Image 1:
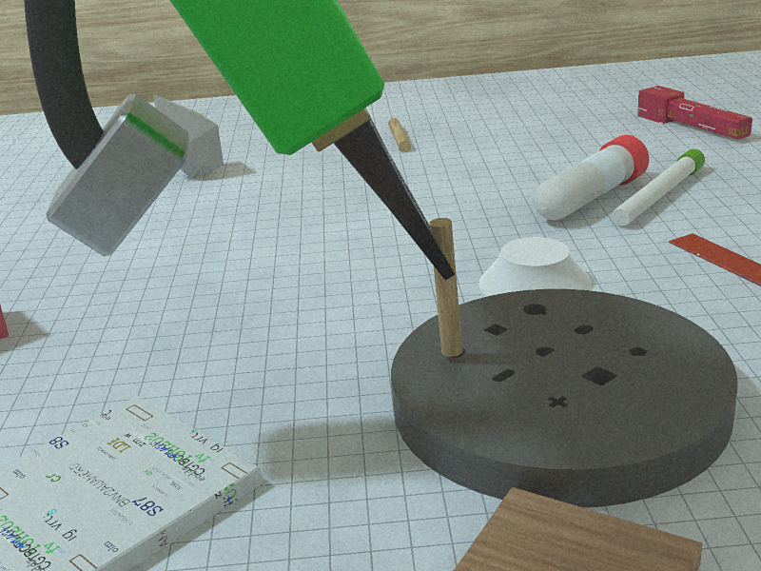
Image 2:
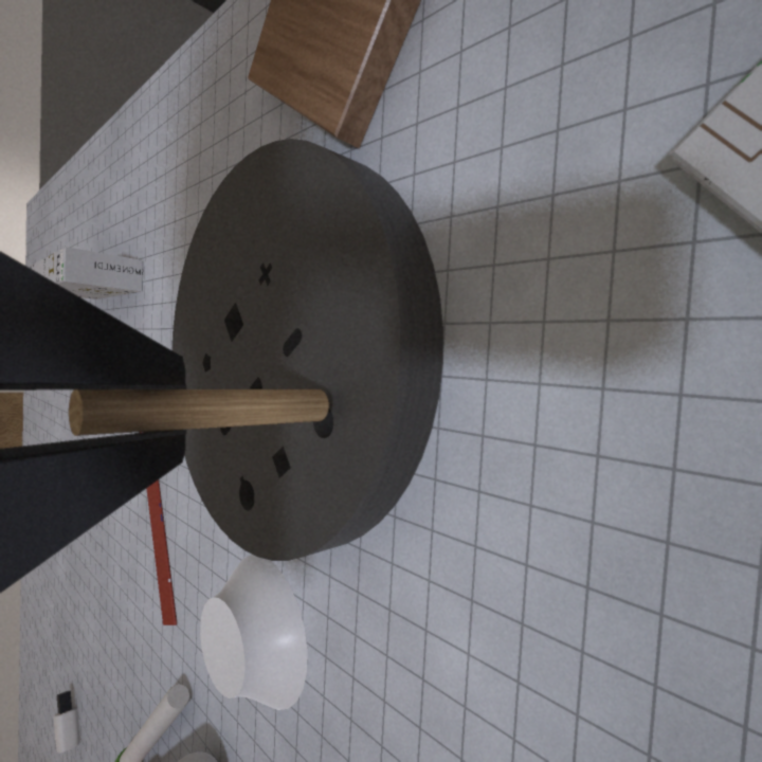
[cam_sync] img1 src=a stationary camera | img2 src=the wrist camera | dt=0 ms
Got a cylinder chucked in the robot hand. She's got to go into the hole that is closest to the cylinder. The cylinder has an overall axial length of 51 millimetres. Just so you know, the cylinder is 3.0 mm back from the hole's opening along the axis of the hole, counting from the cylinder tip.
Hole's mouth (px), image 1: (454, 351)
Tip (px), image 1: (452, 351)
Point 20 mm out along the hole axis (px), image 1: (452, 303)
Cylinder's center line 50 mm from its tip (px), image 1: (440, 226)
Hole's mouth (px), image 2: (323, 421)
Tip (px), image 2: (318, 405)
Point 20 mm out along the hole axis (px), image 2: (251, 426)
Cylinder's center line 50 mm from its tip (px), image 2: (84, 412)
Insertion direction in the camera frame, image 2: [0.71, 0.00, 0.70]
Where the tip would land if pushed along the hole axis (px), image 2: (327, 404)
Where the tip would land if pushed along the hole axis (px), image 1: (452, 358)
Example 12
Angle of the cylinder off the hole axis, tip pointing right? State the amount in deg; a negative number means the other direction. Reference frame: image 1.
2
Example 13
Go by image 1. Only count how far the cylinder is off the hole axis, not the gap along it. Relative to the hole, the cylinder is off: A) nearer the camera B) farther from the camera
A
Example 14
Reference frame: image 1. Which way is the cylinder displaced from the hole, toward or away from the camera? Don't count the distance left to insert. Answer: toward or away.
toward
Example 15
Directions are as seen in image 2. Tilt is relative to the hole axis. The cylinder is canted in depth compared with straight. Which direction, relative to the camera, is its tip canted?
Away from the camera
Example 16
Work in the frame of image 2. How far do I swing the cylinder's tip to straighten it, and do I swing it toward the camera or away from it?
2°, toward the camera
